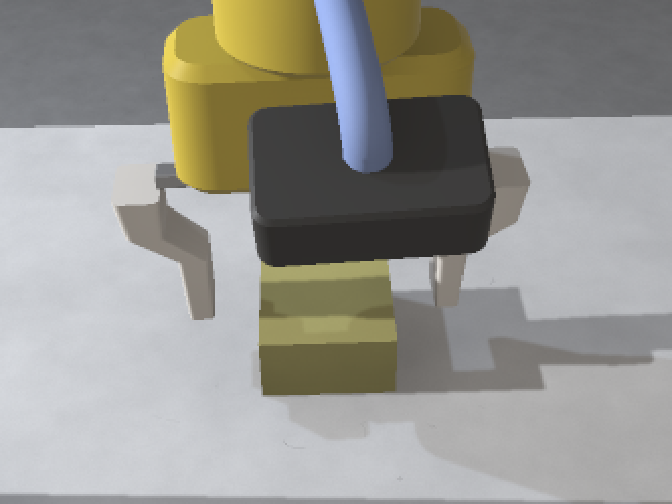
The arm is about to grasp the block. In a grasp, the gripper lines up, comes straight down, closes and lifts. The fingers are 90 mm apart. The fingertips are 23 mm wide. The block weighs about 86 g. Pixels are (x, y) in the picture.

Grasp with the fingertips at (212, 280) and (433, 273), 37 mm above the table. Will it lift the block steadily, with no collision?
No
